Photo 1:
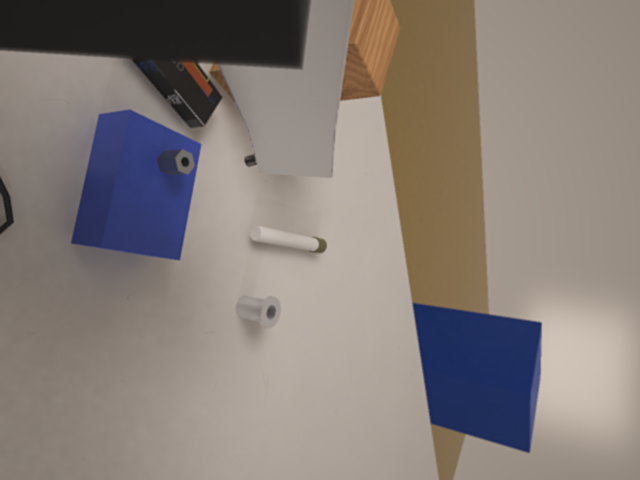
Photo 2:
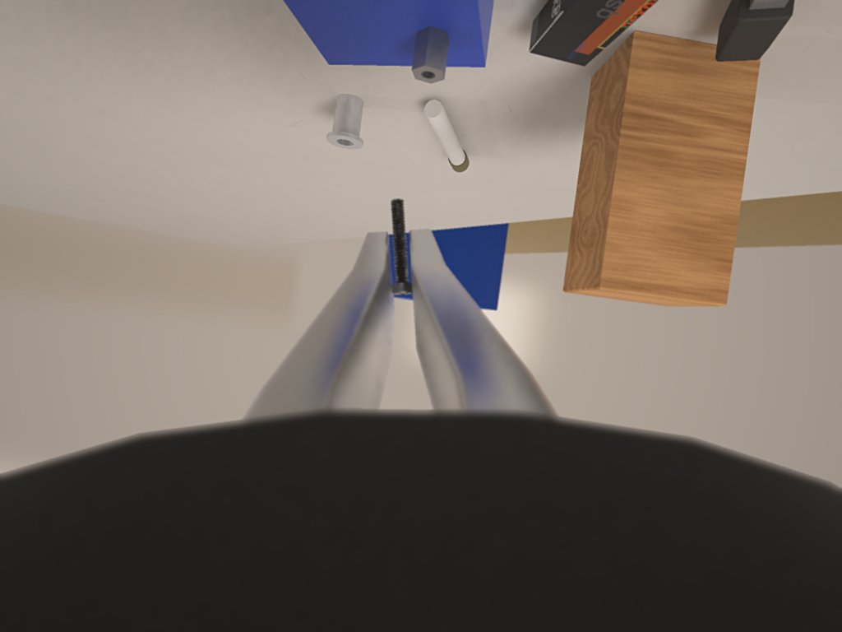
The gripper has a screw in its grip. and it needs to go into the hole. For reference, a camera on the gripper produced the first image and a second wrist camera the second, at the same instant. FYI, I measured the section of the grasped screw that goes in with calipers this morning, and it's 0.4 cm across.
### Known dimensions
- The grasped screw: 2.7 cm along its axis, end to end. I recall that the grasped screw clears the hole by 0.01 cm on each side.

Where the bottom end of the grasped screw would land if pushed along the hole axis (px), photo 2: (414,64)
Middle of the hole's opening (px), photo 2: (428,74)

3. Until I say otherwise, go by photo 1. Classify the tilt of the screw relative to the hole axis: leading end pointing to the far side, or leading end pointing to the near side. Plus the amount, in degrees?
Near side, 4 degrees

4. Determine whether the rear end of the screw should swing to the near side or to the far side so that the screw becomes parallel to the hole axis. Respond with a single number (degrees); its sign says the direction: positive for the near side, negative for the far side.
4
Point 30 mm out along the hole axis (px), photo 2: (415,175)
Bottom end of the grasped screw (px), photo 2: (397,200)
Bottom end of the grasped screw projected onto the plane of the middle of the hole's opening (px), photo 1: (173,164)
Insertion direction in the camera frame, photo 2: [0.13, -0.99, -0.01]

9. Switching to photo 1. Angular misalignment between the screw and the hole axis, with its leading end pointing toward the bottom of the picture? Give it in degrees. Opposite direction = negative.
10

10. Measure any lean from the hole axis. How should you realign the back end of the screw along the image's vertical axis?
Tilt it down
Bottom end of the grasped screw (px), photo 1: (247,161)
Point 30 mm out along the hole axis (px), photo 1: (240,159)
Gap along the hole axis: 39 mm
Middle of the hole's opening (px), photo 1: (185,162)
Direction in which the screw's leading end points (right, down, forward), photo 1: [-0.86, 0.13, 0.49]

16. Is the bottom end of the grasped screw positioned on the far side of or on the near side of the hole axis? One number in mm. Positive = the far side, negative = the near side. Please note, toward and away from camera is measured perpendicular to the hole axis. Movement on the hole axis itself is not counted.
-6

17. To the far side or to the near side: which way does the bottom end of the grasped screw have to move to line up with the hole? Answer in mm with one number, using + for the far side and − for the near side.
6
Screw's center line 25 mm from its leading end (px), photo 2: (402,287)

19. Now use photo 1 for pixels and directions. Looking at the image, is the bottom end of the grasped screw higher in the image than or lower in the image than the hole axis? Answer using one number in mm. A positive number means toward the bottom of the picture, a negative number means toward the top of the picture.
1

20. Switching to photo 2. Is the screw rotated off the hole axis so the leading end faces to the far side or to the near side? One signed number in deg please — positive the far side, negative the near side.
2

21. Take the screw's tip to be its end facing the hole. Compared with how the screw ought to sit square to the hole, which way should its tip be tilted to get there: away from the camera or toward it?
Toward it

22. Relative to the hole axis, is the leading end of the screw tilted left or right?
Left

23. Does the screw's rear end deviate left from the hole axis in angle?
No
